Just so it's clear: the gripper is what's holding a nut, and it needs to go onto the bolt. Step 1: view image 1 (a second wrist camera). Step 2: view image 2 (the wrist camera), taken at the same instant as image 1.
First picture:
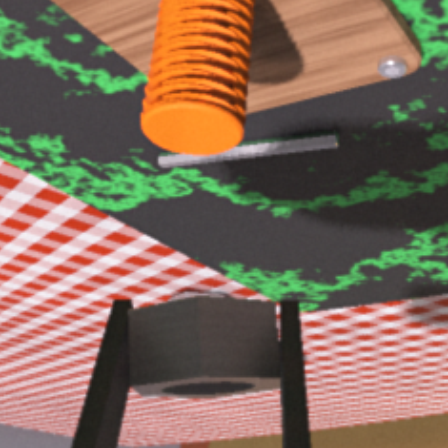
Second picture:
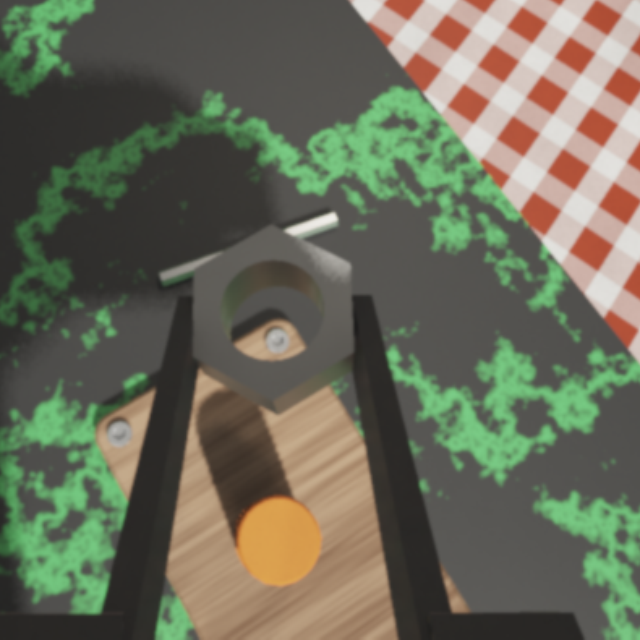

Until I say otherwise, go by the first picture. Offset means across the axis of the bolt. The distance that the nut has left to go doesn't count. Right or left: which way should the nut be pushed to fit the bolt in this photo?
It should be pushed to the left.

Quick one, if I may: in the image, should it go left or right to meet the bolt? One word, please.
left

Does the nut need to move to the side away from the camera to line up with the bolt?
No

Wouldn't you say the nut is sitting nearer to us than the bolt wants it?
No

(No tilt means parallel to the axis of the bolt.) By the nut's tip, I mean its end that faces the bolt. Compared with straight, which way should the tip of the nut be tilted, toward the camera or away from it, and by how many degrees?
Away from the camera, 2.3°

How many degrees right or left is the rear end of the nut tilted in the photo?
7.8° right.

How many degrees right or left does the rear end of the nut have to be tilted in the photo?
7.8° left.

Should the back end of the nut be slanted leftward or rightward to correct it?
It should be slanted leftward.
